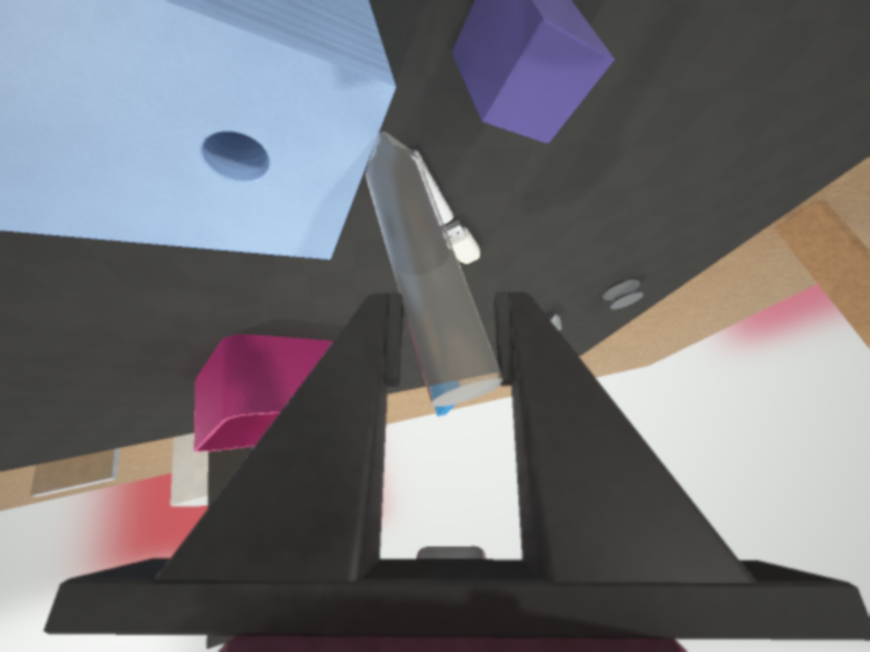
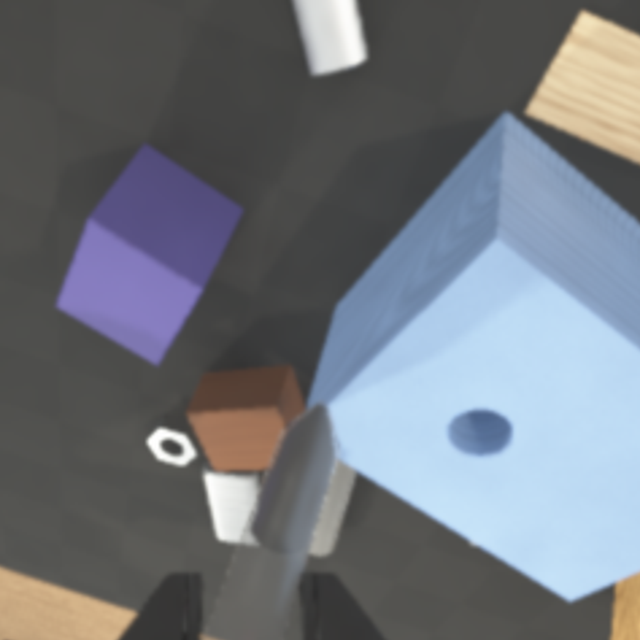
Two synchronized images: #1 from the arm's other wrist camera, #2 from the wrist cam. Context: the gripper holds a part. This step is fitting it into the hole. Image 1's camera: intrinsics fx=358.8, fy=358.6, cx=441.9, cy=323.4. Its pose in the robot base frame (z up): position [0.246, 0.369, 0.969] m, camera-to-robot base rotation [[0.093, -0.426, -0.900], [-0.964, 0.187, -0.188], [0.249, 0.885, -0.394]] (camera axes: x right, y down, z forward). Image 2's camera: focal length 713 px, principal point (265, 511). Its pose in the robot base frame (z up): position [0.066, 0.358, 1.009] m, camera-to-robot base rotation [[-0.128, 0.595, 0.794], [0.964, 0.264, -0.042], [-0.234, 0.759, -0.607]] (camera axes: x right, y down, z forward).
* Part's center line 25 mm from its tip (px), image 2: (295, 485)
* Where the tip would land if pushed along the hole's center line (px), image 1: (382, 135)
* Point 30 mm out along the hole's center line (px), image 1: (240, 257)
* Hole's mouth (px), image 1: (237, 159)
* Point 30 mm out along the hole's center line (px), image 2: (471, 537)
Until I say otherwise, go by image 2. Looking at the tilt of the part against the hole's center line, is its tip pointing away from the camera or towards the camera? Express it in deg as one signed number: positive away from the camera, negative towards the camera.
0.1
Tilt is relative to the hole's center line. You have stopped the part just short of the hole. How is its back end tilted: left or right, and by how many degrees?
Left, 2.4°
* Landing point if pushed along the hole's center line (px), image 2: (323, 403)
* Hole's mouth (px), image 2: (479, 434)
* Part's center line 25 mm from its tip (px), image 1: (407, 210)
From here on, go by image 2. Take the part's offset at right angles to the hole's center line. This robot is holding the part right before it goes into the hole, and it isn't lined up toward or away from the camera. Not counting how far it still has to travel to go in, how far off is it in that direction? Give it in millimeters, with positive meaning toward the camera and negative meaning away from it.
+2 mm
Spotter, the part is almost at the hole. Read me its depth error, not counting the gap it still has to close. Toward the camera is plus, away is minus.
+2 mm
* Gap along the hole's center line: 1 mm
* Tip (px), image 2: (322, 406)
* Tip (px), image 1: (382, 138)
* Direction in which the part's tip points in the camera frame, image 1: [-0.29, -0.87, 0.39]
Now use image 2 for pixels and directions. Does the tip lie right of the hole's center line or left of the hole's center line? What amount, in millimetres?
36 mm left
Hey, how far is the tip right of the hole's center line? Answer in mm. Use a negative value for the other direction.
-36
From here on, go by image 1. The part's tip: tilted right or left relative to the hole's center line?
Left
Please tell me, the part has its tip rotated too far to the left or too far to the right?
Too far to the left.
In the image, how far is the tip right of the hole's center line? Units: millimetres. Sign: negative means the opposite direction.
36
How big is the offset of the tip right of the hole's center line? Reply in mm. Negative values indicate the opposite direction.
36
